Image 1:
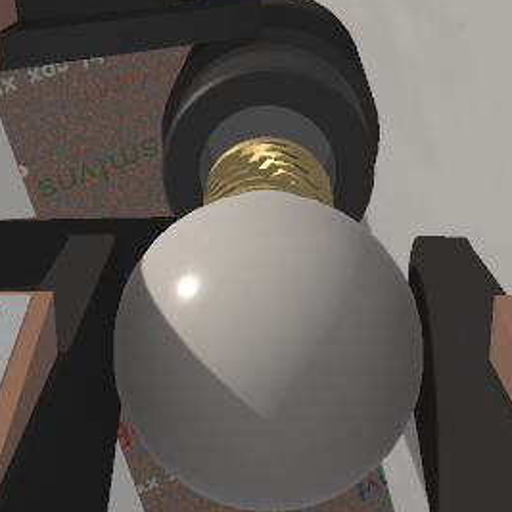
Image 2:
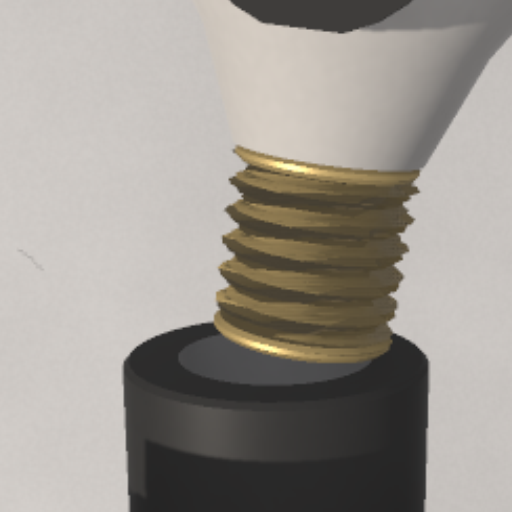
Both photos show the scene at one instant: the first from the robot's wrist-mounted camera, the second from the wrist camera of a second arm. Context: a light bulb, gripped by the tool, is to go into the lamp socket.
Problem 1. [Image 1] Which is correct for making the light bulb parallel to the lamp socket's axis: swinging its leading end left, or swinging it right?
Right

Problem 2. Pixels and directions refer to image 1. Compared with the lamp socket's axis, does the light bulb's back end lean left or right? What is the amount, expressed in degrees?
2° right

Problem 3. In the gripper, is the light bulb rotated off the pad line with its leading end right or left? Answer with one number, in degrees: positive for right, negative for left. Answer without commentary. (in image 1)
+1

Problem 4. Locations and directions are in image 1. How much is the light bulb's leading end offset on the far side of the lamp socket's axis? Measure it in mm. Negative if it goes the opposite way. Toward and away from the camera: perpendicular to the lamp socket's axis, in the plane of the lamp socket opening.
+2

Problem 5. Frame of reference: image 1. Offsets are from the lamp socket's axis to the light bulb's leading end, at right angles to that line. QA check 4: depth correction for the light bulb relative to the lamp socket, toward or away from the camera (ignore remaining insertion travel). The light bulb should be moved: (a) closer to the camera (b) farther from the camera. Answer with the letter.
a

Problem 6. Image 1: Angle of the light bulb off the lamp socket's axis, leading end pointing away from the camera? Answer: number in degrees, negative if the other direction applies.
-8

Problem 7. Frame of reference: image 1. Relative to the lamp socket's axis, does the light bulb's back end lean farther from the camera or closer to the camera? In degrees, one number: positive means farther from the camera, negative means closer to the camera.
+8
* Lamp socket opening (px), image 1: [267, 171]
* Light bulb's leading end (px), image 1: [267, 193]
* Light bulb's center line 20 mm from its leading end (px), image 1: [267, 305]
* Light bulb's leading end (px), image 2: [300, 336]
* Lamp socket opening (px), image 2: [274, 355]
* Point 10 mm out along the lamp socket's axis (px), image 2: [273, 203]
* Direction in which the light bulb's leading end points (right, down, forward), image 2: [-0.12, 0.94, 0.31]
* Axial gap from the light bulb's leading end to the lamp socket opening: 1 mm
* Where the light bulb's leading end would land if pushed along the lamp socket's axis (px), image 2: [300, 355]
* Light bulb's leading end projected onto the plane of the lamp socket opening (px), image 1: [268, 189]
